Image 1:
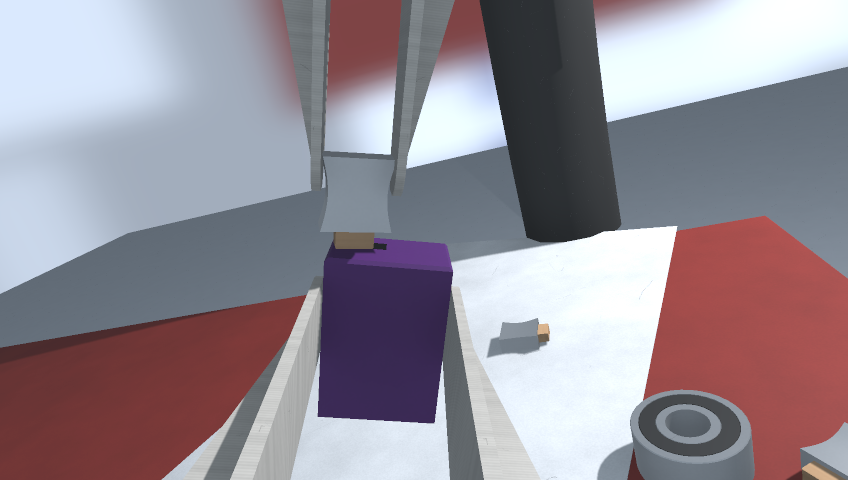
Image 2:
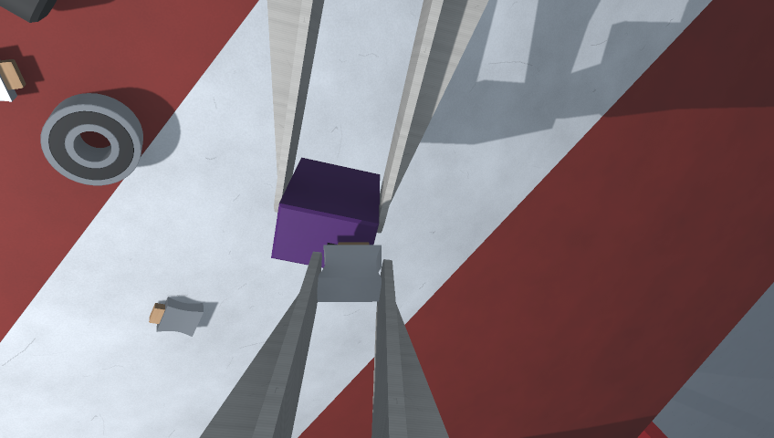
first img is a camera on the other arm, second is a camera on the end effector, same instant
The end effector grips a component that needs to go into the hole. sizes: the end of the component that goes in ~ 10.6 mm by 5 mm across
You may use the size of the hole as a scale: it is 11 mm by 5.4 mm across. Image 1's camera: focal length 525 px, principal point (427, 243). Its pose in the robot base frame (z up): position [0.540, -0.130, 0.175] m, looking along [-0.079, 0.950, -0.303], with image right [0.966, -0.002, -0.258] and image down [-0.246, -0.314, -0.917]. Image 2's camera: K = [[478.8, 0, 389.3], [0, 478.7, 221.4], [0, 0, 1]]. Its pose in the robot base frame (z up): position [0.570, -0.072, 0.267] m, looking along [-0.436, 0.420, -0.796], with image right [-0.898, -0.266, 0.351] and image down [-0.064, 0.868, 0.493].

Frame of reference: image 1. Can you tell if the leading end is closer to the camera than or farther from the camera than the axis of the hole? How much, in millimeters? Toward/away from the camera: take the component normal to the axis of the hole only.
Closer, 2.4 mm

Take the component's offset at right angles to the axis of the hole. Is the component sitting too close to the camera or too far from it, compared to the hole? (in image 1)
Too close

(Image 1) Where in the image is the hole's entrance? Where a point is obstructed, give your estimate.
(367, 245)

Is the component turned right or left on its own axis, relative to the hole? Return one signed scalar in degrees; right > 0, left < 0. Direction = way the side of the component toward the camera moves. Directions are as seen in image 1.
13

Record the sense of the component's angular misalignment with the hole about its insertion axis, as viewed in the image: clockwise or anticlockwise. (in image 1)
anticlockwise

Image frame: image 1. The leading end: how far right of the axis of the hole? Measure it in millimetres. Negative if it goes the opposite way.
-4.0

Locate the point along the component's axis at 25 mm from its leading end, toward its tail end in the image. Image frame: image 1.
(358, 157)

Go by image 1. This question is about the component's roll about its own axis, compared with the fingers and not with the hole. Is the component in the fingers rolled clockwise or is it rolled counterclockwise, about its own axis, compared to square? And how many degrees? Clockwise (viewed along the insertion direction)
Counterclockwise, 7 degrees

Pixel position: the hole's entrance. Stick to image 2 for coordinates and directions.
(341, 252)

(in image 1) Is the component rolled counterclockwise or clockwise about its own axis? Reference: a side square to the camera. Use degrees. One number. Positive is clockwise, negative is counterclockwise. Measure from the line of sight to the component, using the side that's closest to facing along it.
-9

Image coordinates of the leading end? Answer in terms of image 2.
(353, 248)

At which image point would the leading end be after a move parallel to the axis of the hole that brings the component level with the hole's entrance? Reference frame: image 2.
(353, 247)

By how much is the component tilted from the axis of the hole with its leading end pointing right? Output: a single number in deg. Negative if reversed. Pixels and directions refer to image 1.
0

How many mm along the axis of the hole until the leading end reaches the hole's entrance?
0.3 mm

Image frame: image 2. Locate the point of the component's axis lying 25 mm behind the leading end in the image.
(349, 288)

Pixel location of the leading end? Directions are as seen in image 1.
(353, 246)

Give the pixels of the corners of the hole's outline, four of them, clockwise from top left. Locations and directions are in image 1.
(349, 240), (386, 243), (386, 250), (347, 246)

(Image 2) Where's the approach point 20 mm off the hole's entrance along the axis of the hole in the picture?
(336, 283)

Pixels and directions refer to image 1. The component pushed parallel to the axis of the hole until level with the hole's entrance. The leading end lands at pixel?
(353, 247)

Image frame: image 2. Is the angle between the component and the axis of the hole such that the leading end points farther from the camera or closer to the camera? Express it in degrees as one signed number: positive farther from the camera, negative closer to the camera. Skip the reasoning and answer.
0

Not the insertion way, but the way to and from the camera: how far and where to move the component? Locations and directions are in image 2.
2.3 mm farther from the camera

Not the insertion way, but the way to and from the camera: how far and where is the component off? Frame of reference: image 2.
2.3 mm too close to the camera
